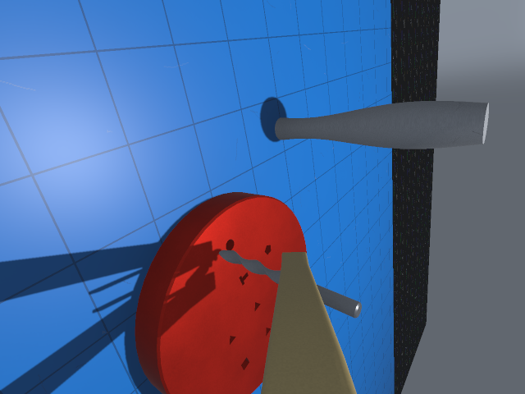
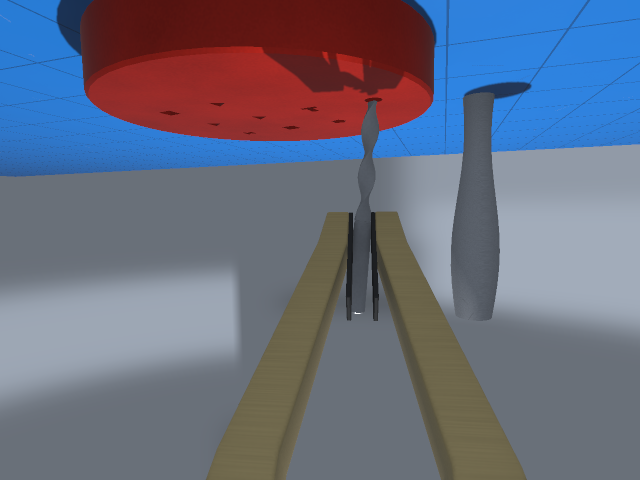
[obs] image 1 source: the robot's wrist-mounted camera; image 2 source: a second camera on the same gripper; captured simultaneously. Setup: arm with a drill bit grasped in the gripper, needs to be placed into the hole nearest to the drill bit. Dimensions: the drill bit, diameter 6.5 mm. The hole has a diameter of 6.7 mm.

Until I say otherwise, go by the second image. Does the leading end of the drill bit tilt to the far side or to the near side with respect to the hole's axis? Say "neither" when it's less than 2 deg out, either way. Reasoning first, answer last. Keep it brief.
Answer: If it were straight, the drill bit would be seen about 76° from end-on
It's seen about 76° from end-on
Its tail end leans 76 - 76 = 0°
Answer: neither
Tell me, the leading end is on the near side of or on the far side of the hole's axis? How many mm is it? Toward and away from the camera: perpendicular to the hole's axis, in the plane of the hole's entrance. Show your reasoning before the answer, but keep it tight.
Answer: The second image: leading end at (372, 102), hole at (373, 100)
The first image: leading end at (223, 252), hole at (230, 245)
Let g be the gap along the axis, d the offset away from the second image's camera, and s the offset to the right in the second image
s ≈ -0.4 mm
In the second image it looks 0.9 mm out along the axis: 0.97 g + 0.26 d = 0.9
In the first image it looks 5.0 mm across the axis (down is positive): -0.53 d - 0.85 s = 5.0
Solving: g = 3.3 mm, d = -8.8 mm
Answer: Near side, 8.8 mm
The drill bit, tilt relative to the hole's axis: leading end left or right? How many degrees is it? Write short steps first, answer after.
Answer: Leading end at (372, 102)
50 mm back along its center line: (361, 241)
If it were straight, that would be at (372, 242)
The difference has a component of 10.8 px left
At about 2.72 px/mm, that's 10.8 / 2.72 = 4.0 mm
Its tail end leans asin(4.0 / 50) = 5° that way, so its leading end points right
Answer: Right, 5 deg
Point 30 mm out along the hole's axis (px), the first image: (271, 257)
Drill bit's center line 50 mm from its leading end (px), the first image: (301, 286)
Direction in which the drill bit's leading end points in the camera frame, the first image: [-0.78, -0.19, 0.60]
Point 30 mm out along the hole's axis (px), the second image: (373, 180)
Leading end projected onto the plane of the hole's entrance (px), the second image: (372, 93)
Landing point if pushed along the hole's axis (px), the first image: (218, 251)
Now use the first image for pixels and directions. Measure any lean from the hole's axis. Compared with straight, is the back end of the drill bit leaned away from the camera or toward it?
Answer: Away from the camera
